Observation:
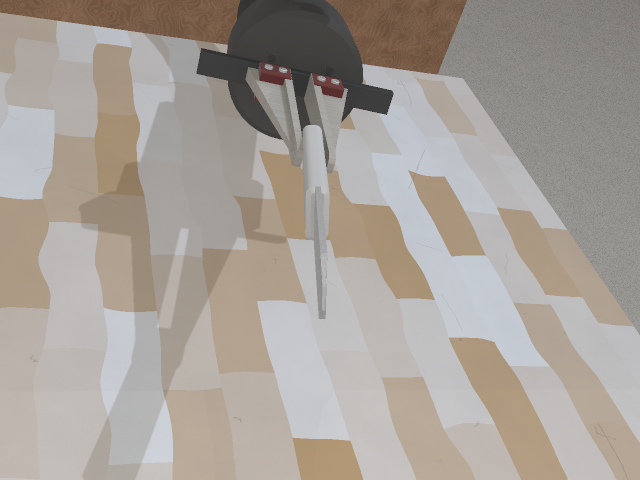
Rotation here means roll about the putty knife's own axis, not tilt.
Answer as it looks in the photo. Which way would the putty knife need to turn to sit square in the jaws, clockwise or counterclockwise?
clockwise
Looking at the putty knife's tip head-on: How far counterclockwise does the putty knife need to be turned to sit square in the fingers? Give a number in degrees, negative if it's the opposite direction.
-13
